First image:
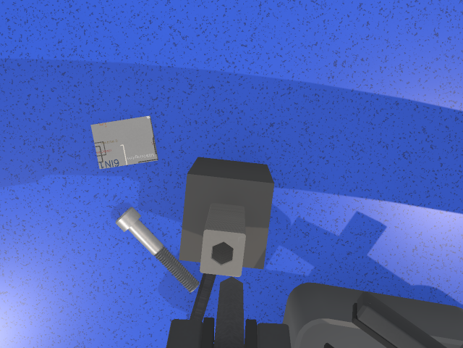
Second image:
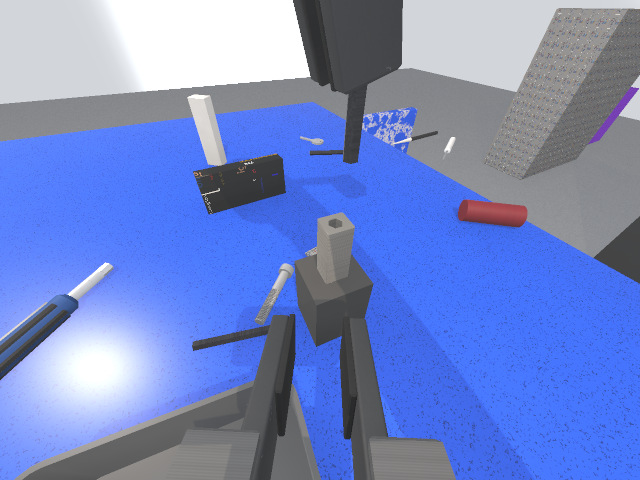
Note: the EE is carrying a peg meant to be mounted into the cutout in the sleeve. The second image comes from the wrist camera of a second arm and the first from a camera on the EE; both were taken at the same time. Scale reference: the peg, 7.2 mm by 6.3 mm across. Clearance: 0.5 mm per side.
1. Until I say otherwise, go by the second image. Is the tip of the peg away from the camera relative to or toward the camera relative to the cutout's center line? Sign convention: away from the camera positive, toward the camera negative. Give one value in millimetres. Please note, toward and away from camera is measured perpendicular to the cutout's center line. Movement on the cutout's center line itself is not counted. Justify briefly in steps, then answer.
The second image: leading end at [350, 160], cutout at [335, 223]
The first image: leading end at [231, 288], cutout at [222, 253]
Let g be the gap along the axis, d the offset away from the second image's camera, and s the offset to the right in the second image
s ≈ 4.2 mm
In the second image it looks 27.4 mm out along the axis: 0.78 g + 0.63 d - 0.01 s = 27.4
In the first image it looks 3.4 mm across the axis (right is positive): -0.86 d + 0.51 s = 3.4
Solving: g = 36.4 mm, d = -1.5 mm
Answer: -1.5

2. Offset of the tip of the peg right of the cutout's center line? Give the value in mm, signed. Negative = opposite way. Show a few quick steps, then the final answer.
Leading end at [350, 160], cutout at [335, 223]
Gap along the axis ≈ 36.3 mm
Pushed straight in, it lands at [343, 225]
Its miss has a component of 7.9 px right
Scale that way ≈ 1.88 px/mm
Offset = 7.9 / 1.88 = 4.2 mm
Answer: 4.2
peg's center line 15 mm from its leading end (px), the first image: [230, 314]
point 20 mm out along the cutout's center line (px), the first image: [220, 275]
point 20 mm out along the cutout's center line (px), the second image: [338, 190]
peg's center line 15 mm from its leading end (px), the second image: [353, 123]
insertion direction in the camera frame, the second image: [-0.01, 0.73, 0.68]
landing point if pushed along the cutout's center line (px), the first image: [233, 246]
